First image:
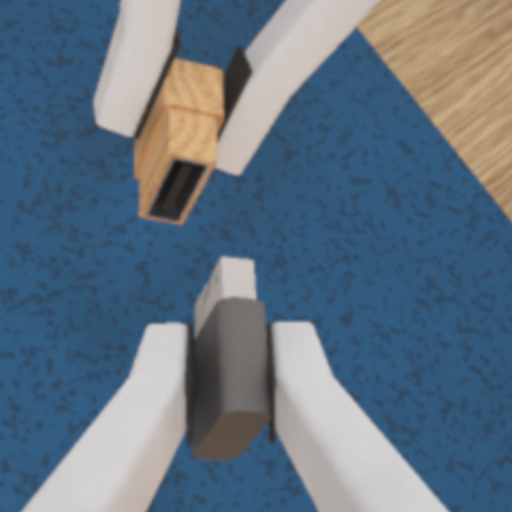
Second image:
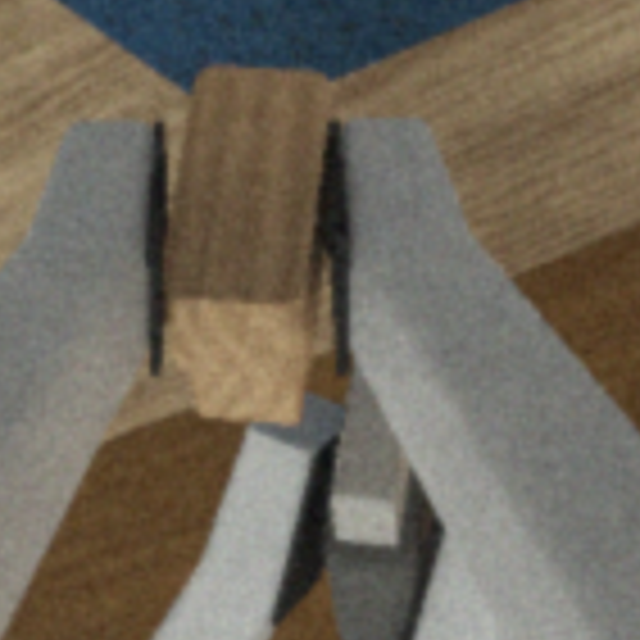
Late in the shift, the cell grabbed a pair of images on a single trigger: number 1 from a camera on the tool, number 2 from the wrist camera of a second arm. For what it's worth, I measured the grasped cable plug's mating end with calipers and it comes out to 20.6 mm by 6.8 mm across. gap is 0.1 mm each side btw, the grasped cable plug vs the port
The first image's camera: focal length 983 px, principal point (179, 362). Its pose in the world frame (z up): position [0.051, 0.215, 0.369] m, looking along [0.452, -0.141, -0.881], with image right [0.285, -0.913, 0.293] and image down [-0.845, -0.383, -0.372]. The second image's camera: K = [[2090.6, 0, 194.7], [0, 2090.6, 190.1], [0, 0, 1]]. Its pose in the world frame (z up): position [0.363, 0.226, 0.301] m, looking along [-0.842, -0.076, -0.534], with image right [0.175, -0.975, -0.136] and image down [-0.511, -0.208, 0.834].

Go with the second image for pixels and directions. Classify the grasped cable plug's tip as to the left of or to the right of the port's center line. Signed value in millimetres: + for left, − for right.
-11.0

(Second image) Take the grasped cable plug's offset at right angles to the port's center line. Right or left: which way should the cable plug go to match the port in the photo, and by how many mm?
Left, 11.0 mm

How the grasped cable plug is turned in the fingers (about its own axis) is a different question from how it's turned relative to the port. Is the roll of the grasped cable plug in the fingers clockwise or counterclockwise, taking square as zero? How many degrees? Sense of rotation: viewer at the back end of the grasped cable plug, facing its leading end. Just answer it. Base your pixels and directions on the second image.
clockwise, 17 deg

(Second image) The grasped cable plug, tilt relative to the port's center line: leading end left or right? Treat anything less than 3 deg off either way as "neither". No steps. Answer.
neither

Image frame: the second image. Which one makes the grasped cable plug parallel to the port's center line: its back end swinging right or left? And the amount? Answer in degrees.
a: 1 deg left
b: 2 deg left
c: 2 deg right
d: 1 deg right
b

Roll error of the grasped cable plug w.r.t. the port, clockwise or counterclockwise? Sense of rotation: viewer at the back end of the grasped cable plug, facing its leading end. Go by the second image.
counterclockwise

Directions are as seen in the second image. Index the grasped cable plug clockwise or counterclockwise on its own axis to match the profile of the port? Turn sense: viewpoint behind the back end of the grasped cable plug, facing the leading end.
clockwise

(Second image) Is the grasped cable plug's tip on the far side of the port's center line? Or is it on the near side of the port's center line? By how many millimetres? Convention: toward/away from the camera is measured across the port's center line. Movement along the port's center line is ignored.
near side, 0.4 mm
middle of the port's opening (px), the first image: (176, 191)
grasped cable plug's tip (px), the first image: (222, 283)
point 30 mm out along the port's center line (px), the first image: (174, 313)
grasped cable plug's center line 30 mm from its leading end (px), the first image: (229, 415)
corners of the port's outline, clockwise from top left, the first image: (174, 158), (207, 165), (177, 220), (147, 215)
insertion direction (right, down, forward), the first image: [0.01, -0.89, 0.45]
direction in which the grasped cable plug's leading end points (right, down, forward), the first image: [-0.02, -0.90, 0.44]
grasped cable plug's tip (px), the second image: (375, 416)
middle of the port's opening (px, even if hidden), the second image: (263, 320)
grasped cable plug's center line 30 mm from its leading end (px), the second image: (388, 542)
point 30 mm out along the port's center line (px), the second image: (279, 463)
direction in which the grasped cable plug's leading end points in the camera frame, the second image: [-0.12, -0.60, -0.79]
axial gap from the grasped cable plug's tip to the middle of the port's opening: 20.1 mm
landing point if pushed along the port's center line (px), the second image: (371, 316)
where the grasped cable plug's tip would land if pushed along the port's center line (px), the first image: (222, 204)
